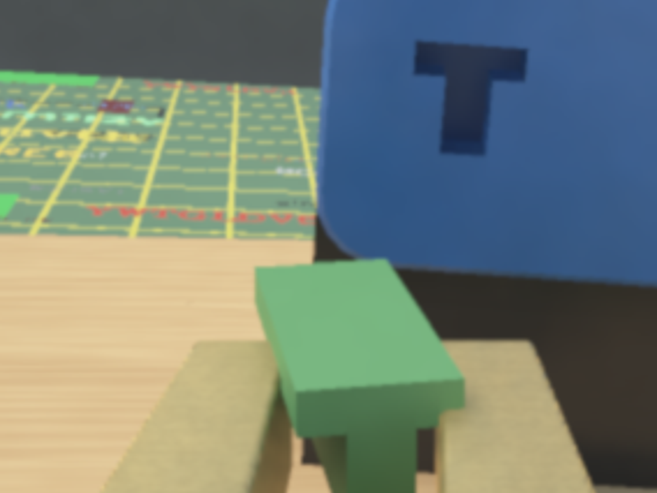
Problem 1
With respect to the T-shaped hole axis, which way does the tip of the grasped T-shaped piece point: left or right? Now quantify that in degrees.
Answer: left, 12 deg
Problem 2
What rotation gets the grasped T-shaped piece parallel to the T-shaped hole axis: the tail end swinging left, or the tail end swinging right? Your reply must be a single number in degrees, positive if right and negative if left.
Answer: -12
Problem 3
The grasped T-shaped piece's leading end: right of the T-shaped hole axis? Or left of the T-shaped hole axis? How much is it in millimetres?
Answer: left, 16.4 mm
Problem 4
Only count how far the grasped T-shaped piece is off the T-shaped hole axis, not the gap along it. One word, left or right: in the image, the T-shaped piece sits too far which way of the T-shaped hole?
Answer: left
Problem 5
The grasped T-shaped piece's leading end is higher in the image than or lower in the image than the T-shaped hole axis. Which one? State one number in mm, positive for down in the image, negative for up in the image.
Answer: 18.3
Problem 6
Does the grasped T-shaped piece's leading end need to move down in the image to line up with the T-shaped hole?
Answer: no
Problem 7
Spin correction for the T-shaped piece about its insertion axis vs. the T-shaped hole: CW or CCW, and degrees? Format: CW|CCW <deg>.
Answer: CW 4
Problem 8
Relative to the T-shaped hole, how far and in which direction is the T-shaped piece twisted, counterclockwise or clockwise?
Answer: It's twisted 4° counterclockwise.
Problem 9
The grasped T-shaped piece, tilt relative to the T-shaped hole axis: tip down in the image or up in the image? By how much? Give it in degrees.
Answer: up, 1 deg
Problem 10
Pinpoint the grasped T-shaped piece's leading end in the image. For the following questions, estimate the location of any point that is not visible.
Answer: (321, 325)
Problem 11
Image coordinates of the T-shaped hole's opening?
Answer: (467, 100)
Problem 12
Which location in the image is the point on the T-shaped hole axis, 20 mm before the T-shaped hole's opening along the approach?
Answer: (473, 129)
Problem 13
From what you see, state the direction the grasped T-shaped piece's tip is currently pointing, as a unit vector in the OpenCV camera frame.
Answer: [-0.20, -0.26, 0.95]
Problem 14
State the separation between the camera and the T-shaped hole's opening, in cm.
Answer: 17.5 cm
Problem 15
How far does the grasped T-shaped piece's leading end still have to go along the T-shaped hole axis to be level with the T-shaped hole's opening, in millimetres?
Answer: Hard to tell when looking along the axis: roughly 27 to 46 mm. A look from the side would settle it.
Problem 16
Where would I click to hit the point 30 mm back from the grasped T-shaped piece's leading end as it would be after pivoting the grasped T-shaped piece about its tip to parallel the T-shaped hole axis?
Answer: (297, 440)
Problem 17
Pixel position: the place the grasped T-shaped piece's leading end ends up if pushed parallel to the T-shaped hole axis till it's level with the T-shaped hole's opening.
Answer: (339, 240)
